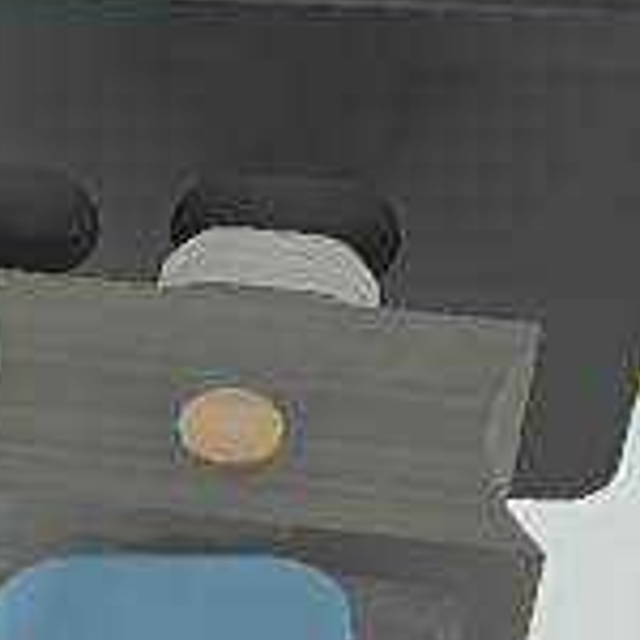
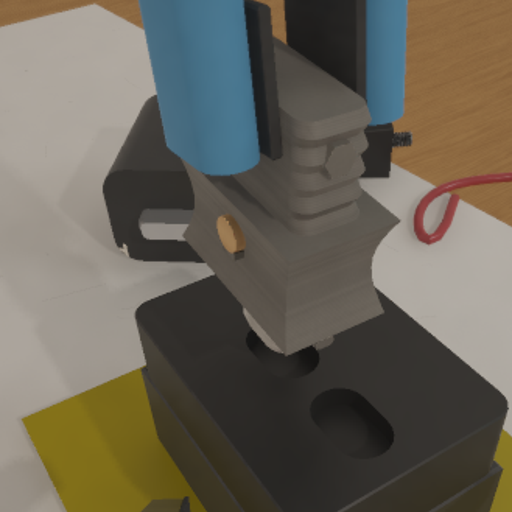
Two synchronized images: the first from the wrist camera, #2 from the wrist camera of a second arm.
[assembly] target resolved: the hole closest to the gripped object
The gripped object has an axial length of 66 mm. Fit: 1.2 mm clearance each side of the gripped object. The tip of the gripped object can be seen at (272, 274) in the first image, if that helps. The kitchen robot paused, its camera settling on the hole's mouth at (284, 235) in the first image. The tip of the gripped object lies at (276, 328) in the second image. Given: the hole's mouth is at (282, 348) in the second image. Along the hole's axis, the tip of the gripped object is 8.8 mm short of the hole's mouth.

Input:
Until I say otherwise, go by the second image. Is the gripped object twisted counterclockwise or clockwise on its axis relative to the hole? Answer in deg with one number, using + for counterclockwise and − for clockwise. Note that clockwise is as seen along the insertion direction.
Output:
0.0
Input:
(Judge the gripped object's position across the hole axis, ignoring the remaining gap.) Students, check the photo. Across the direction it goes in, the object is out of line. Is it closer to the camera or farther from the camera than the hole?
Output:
Closer
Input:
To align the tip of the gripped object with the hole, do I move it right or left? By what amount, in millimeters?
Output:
Right, 1.1 mm
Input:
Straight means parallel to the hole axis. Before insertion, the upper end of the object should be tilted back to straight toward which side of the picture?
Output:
Left
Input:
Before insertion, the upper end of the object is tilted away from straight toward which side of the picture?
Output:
Right
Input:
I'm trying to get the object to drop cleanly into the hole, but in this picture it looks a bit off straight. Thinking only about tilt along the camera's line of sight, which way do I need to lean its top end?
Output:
Away from the camera
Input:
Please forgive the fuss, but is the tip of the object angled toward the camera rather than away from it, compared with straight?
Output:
No
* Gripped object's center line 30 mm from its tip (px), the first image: (233, 501)
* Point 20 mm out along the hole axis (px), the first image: (277, 365)
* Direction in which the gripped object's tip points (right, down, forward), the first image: [0.16, -0.65, 0.75]
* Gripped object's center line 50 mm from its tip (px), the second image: (281, 150)
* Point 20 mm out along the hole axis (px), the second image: (279, 289)
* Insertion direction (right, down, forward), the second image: [0.01, 0.71, 0.70]
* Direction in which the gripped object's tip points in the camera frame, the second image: [-0.05, 0.68, 0.73]
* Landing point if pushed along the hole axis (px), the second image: (278, 353)
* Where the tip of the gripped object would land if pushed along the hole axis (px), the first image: (275, 220)
